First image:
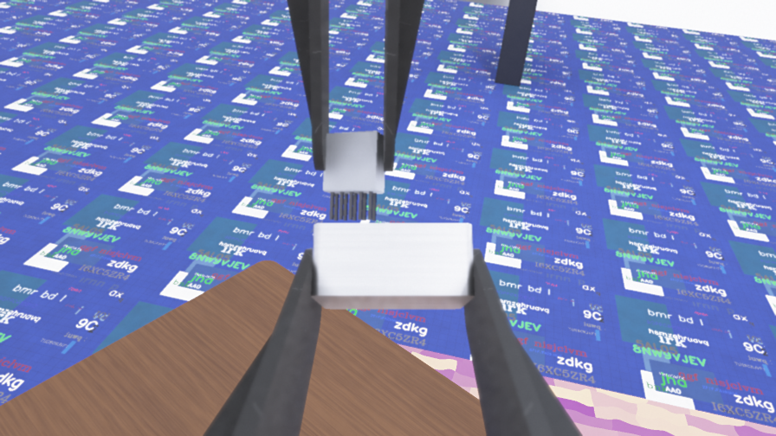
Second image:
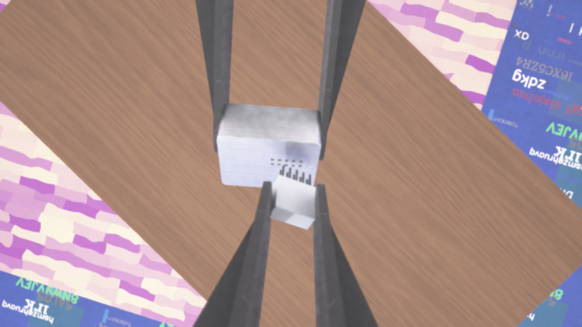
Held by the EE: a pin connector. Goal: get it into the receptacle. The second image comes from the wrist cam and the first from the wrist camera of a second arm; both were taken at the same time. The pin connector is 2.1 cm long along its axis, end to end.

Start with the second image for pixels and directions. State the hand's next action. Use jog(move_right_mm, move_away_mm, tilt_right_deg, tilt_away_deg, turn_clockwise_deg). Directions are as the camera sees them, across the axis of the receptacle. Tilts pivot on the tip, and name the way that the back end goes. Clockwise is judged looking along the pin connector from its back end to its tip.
jog(-3.3, -0.3, 1, 10, -19)

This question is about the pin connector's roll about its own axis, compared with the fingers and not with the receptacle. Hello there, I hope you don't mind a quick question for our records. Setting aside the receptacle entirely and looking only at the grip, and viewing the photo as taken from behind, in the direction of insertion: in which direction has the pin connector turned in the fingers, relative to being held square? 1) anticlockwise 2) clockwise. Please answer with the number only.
2
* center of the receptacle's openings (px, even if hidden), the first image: [366, 235]
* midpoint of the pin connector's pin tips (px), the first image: [352, 220]
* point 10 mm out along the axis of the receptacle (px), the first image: [366, 196]
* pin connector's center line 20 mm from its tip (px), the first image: [355, 139]
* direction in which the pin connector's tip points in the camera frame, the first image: [-0.03, 1.00, -0.08]
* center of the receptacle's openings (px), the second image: [286, 163]
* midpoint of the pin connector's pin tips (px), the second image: [295, 172]
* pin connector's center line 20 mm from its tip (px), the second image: [292, 215]
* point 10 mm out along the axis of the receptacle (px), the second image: [285, 186]
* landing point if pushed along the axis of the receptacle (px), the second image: [295, 164]
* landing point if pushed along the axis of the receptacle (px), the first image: [352, 235]

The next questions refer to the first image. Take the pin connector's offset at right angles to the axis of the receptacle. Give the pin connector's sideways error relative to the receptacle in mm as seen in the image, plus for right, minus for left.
-3.3 mm

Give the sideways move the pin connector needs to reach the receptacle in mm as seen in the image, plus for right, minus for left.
+3.3 mm
